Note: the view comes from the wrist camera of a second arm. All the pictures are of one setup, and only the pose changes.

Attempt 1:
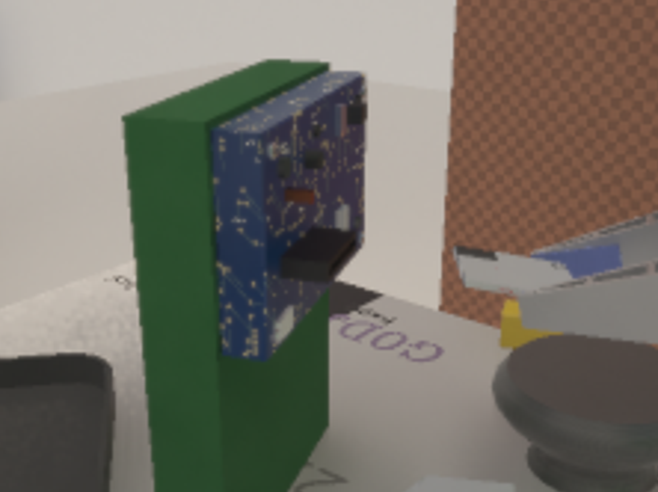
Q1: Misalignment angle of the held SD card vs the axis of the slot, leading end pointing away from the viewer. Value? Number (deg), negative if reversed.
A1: -20.7
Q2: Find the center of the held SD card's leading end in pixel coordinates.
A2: [458, 264]

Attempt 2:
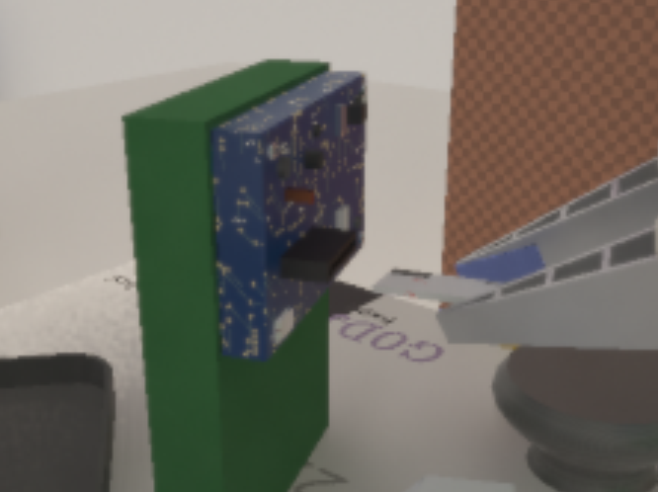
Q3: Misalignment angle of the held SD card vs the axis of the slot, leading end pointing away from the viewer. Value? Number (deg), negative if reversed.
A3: -0.4
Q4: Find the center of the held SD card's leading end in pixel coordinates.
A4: [382, 279]

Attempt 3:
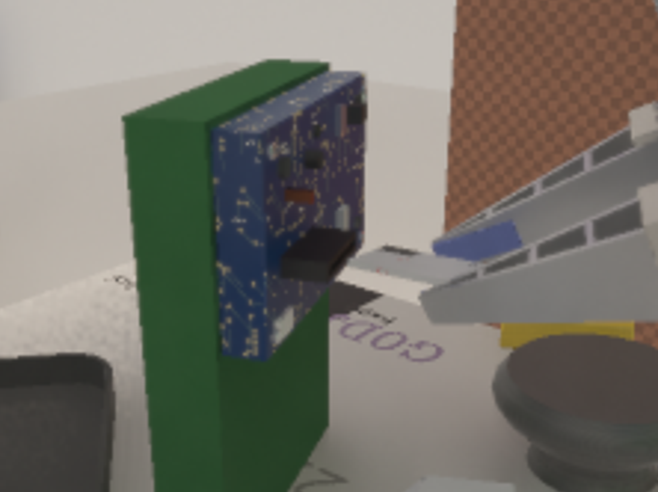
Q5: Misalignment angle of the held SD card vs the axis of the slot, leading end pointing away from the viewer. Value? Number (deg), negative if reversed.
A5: +11.0
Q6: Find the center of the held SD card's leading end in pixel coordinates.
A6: [367, 255]

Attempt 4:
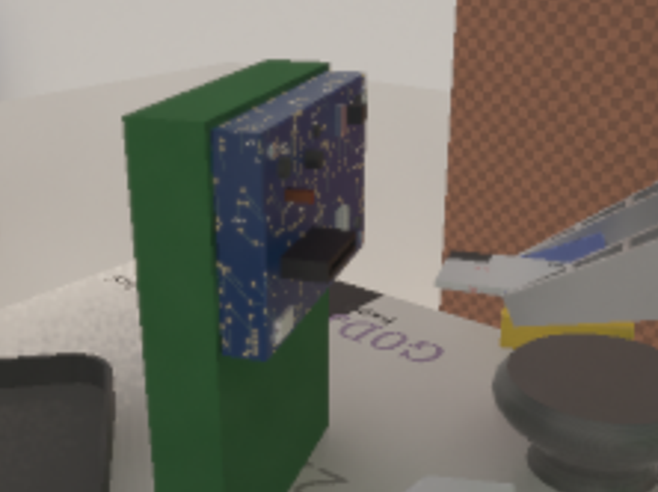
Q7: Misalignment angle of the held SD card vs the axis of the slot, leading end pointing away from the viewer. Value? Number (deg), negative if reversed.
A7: 0.0
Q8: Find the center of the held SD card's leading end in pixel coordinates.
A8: [443, 267]

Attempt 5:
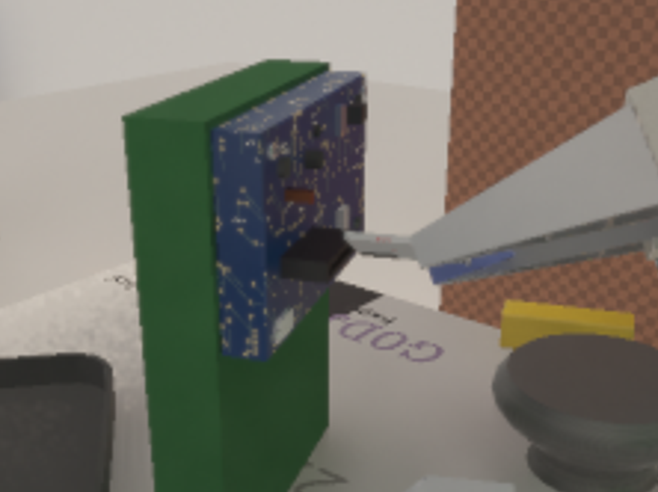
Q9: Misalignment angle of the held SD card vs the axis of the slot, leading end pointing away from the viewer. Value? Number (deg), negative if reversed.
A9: -2.0
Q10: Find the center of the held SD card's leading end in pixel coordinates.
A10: [353, 244]

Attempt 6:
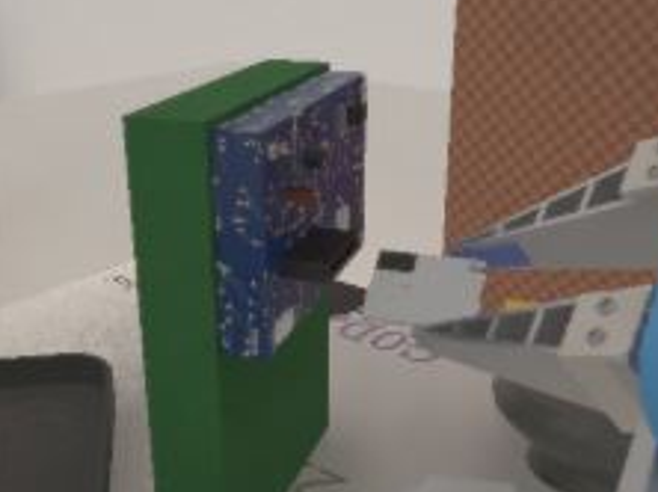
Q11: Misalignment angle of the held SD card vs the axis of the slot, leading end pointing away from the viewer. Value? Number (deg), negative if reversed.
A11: 0.0
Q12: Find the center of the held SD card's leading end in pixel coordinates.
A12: [370, 283]

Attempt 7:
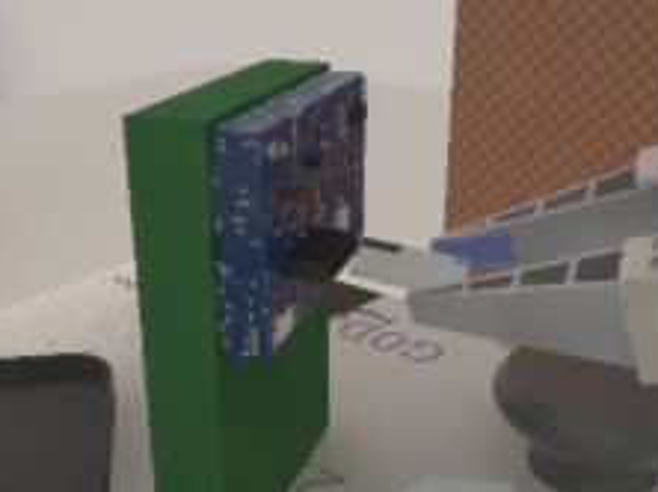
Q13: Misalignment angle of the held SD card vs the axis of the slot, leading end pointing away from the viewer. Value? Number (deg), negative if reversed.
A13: -8.2
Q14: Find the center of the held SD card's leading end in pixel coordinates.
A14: [356, 255]

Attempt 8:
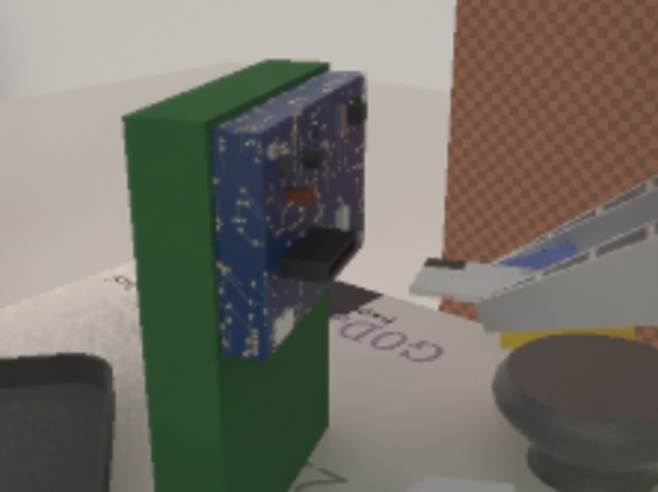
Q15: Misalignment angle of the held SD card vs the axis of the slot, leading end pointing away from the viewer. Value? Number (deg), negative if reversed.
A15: 0.0
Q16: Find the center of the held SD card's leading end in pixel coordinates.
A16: [418, 275]
